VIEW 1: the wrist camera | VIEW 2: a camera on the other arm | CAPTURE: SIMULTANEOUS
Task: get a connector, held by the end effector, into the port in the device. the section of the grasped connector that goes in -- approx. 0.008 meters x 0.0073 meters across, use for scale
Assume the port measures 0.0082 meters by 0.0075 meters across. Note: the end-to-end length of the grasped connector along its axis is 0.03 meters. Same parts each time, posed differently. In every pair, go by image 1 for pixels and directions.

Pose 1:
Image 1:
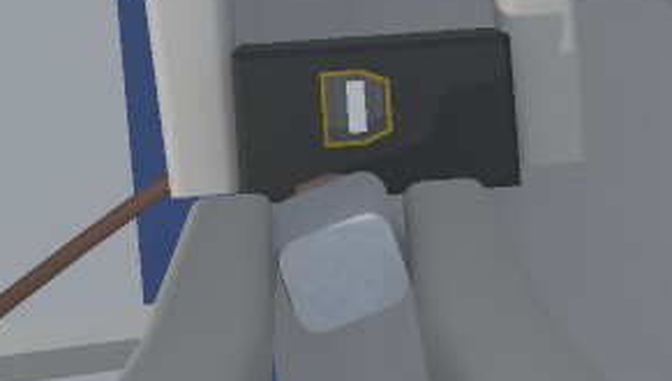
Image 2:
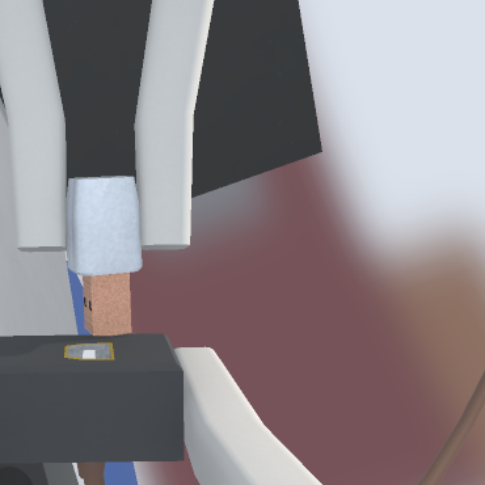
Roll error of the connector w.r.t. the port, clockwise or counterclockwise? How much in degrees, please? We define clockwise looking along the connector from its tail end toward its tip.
Counterclockwise, 17°

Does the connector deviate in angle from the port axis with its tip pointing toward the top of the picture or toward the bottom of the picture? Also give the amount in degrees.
0°

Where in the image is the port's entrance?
(356,107)

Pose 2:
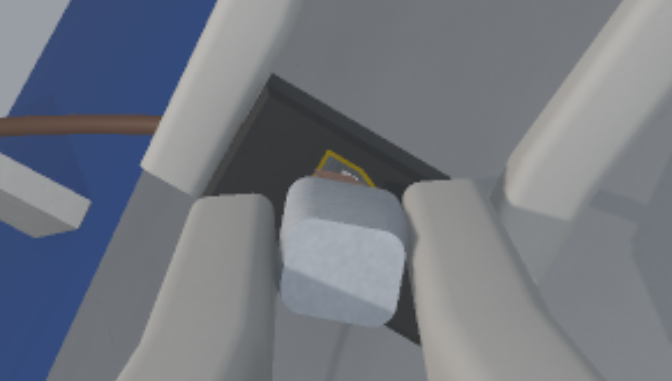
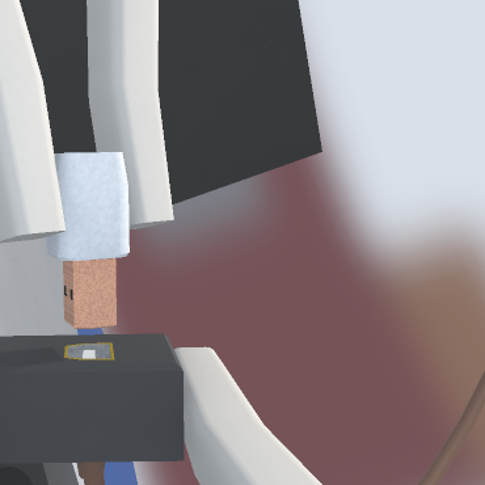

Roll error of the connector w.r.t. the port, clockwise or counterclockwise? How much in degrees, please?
Counterclockwise, 20°

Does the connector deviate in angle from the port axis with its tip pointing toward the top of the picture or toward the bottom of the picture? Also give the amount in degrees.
0°

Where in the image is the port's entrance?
(338,197)
